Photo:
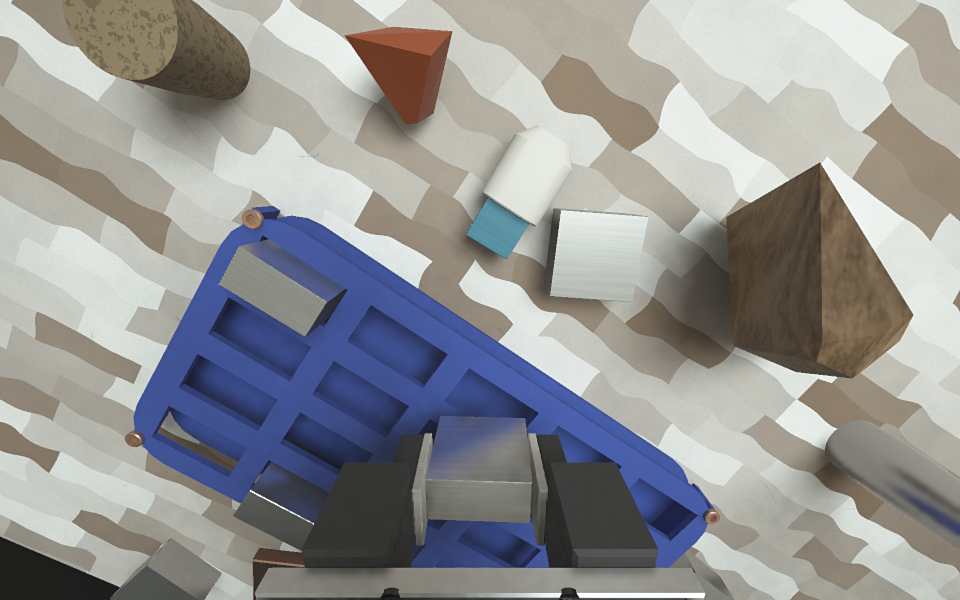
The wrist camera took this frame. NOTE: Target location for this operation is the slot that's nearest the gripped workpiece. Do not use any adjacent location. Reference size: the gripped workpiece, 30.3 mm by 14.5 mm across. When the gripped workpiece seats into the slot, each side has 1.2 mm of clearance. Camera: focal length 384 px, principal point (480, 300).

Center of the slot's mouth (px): (491, 407)
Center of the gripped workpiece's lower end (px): (482, 433)
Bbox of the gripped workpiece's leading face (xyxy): [440, 415, 525, 451]
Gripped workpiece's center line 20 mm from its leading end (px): (480, 474)
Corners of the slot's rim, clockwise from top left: (469, 368), (539, 413), (512, 443), (443, 401)
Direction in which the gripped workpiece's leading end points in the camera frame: [0.04, -0.30, 0.95]
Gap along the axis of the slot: 9 mm
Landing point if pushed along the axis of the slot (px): (482, 419)
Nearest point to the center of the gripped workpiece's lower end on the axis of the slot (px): (492, 420)
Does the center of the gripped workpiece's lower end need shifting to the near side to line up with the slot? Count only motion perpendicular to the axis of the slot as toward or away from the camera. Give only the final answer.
Yes
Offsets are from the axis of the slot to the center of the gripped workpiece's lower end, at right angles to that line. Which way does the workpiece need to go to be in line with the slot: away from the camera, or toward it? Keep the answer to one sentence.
It needs to go toward the camera.
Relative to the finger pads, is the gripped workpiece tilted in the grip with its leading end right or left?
Right
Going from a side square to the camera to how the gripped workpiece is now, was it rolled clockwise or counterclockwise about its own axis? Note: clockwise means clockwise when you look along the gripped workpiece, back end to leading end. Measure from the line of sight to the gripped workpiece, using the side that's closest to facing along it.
Counterclockwise
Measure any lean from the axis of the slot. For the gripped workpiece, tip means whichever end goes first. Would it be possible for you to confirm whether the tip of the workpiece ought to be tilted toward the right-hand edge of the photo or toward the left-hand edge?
It ought to be tilted toward the left-hand edge.
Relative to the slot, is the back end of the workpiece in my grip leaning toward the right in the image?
No
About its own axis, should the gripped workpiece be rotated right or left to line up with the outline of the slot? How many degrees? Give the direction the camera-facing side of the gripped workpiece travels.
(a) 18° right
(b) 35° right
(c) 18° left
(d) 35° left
b
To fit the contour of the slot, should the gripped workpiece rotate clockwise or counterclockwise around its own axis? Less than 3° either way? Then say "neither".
Clockwise
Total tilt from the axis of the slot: 3°
